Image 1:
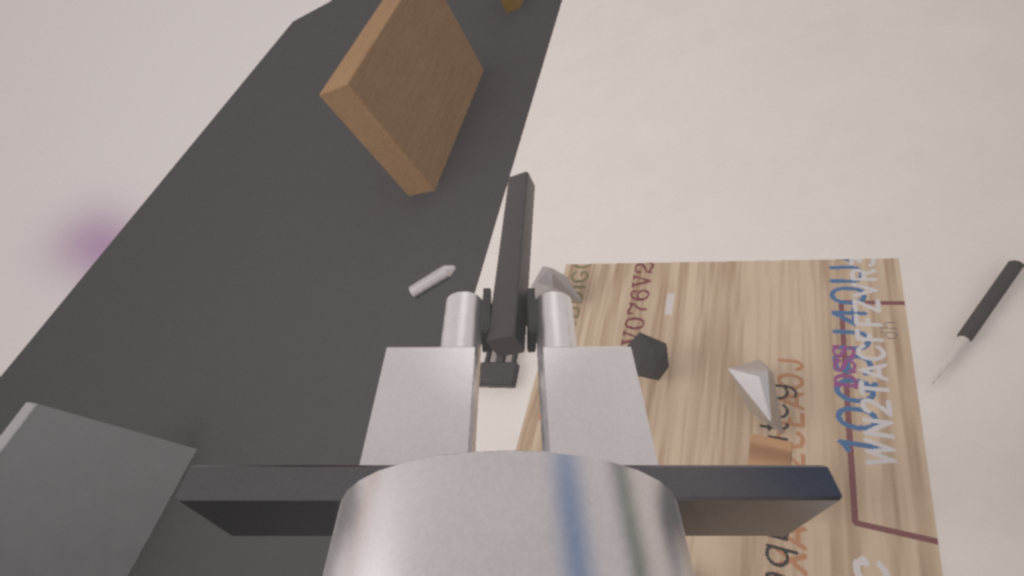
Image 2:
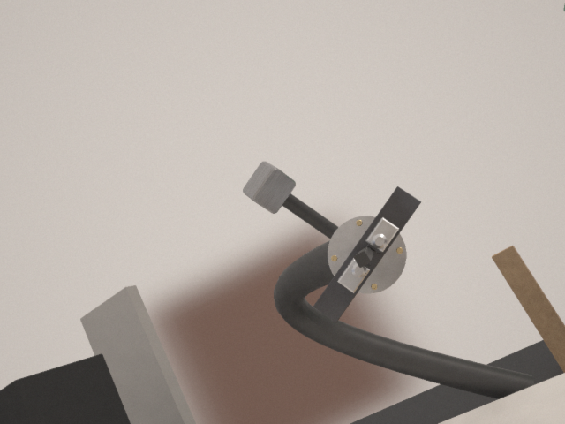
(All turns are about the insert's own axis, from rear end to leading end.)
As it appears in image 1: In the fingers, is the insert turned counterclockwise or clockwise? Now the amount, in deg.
Counterclockwise, 25°
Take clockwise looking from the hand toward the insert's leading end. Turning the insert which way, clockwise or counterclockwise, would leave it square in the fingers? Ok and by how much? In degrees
Clockwise, 25°
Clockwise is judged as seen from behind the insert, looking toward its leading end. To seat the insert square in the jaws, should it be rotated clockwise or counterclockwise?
Clockwise
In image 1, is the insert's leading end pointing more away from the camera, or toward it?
Away
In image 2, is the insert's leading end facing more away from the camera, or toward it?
Toward
